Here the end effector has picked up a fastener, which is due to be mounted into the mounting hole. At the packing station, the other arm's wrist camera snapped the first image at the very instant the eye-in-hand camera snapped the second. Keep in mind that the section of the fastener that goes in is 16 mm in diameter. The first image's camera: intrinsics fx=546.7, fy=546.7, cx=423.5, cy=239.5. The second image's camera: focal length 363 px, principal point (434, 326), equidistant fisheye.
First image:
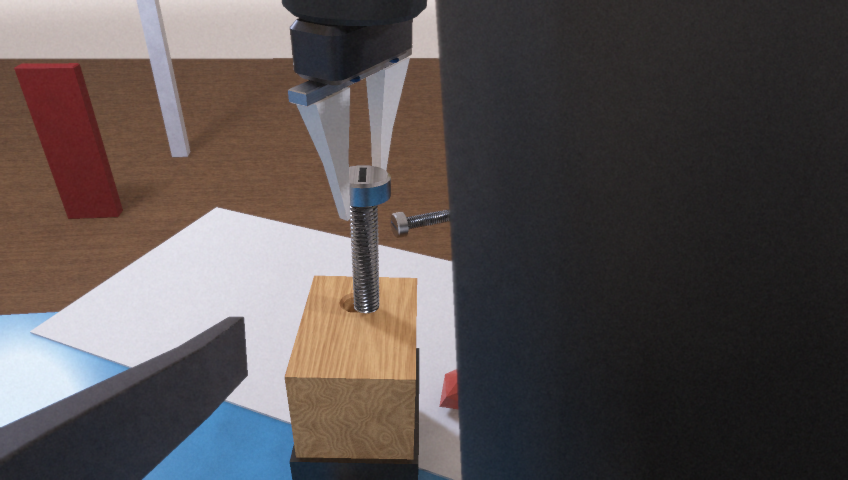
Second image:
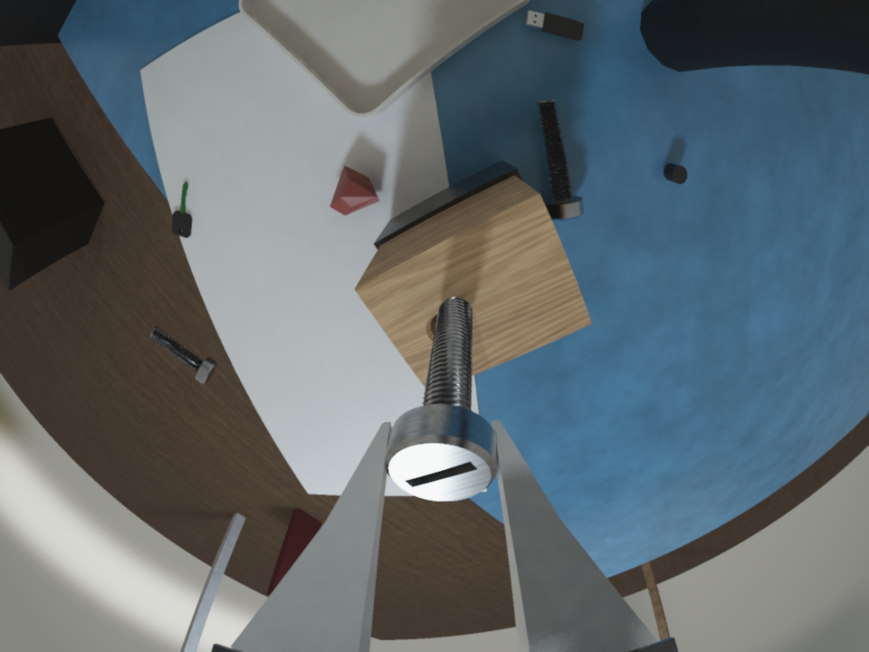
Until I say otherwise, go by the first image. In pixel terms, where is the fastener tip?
(366, 306)
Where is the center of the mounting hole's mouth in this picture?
(355, 302)
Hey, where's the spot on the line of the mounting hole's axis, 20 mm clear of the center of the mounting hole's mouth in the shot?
(354, 276)
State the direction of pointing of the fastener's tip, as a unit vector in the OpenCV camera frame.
[-0.02, 0.88, 0.48]
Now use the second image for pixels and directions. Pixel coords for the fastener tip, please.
(455, 311)
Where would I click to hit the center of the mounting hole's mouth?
(447, 328)
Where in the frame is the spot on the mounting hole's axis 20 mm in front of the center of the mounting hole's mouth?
(446, 352)
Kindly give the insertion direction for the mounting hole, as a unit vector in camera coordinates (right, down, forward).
[0.05, -0.50, 0.86]
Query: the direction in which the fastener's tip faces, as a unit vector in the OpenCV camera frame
[0.09, -0.53, 0.84]
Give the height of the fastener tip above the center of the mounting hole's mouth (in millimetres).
3.4 mm
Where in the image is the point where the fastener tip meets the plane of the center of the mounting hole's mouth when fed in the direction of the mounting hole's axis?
(455, 308)
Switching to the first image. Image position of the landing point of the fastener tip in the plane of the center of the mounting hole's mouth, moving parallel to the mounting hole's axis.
(367, 311)
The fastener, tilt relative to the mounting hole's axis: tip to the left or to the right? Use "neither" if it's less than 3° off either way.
neither
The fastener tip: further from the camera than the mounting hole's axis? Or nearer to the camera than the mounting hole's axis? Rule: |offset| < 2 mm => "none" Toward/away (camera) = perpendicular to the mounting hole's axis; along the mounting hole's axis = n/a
nearer
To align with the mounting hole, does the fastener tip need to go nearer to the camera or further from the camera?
further
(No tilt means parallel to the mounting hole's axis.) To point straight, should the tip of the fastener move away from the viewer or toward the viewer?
away
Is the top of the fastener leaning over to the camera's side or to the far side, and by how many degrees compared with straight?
To the far side, 3 degrees.
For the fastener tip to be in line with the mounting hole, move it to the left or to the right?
left
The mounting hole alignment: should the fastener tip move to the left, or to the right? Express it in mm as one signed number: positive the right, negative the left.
-6.6
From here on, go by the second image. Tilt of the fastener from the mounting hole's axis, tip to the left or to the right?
right
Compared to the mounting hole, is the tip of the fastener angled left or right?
Right.
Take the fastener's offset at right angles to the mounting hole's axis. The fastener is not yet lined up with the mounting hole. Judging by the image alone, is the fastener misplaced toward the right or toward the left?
Toward the right
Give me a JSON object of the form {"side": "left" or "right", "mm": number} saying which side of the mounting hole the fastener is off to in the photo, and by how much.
{"side": "right", "mm": 3.8}
